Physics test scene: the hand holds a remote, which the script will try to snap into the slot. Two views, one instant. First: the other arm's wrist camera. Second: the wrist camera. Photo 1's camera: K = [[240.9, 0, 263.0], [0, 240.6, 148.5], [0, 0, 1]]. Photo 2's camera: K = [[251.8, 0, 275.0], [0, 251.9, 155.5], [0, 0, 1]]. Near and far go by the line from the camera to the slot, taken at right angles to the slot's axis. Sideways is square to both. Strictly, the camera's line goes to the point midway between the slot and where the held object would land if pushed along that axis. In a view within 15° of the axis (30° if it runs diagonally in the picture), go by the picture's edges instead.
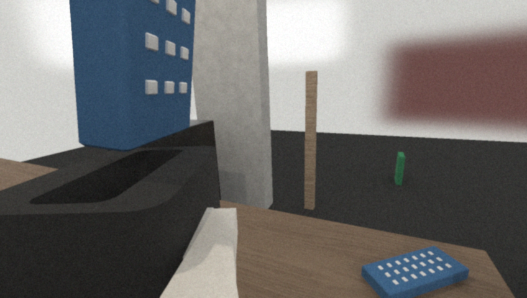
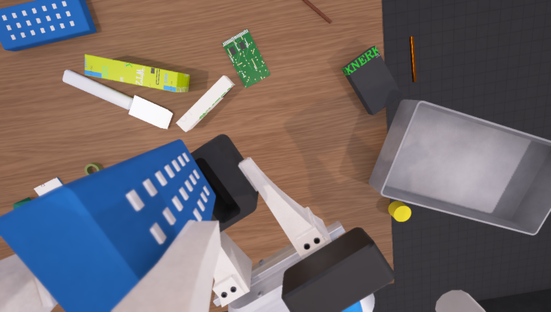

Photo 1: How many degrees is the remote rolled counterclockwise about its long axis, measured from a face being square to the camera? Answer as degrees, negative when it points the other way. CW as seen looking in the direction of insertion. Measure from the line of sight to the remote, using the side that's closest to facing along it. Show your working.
Across its leading end, its midline runs from (129, 132) to (164, 137)
Square to the camera, that would run from (125, 134) to (166, 135)
So it's rolled about 31° clockwise
Answer: -31
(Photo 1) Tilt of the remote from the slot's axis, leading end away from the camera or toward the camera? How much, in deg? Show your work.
If it were straight, the remote would be seen about 82° from end-on
It's seen about 77° from end-on
Its rear end leans 82 - 77 = 5° toward the camera, so its leading end points away from the camera
Answer: away, 5°
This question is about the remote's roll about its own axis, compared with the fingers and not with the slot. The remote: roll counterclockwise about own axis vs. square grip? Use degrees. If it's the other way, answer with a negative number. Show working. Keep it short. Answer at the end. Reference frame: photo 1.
Across its leading end, its midline runs from (129, 132) to (164, 137)
Square in the fingers, that would run from (135, 131) to (158, 139)
So it's rolled about 26° counterclockwise
Answer: 26
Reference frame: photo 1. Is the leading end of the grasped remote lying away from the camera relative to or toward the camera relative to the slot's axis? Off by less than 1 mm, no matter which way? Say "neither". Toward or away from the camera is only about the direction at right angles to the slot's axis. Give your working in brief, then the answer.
Photo 1: leading end at (146, 135), slot at (128, 168)
Photo 2: leading end at (188, 174), slot at (211, 191)
Let g be the gap along the axis, d the offset away from photo 1's camera, and s the offset to the right in photo 1
s ≈ 6.3 mm
In photo 1 it looks 10.4 mm out along the axis: 0.97 g + 0.25 d - 0.01 s = 10.4
In photo 2 it looks -17.4 mm across the axis (right is positive): -1.0 d - 0.09 s = -17.4
Solving: g = 6.4 mm, d = 16.8 mm
Answer: away
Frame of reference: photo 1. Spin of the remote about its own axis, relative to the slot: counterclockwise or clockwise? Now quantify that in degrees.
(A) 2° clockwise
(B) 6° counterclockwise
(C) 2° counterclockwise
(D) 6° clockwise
D
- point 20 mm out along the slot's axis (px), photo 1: (116, 95)
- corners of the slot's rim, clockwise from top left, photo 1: (18, 204), (139, 150), (185, 149), (108, 202)
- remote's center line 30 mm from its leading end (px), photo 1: (147, 42)
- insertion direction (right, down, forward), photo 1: [0.03, 0.97, 0.22]
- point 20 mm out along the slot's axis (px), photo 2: (203, 203)
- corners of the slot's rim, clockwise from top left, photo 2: (179, 170), (202, 155), (242, 211), (221, 225)
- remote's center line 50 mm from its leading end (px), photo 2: (168, 200)
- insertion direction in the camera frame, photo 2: [-0.02, -0.21, 0.98]
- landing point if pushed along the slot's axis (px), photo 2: (192, 171)
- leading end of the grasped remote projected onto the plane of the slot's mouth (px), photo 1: (149, 153)
